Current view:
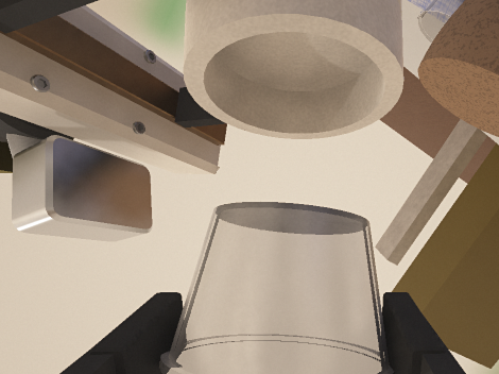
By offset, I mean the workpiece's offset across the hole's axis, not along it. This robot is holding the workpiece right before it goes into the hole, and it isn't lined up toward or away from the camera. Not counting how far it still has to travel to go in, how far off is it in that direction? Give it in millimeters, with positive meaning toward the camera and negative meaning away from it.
-4 mm

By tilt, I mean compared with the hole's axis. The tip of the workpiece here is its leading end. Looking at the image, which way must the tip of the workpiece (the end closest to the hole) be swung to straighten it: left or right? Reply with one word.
left

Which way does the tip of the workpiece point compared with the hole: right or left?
Right
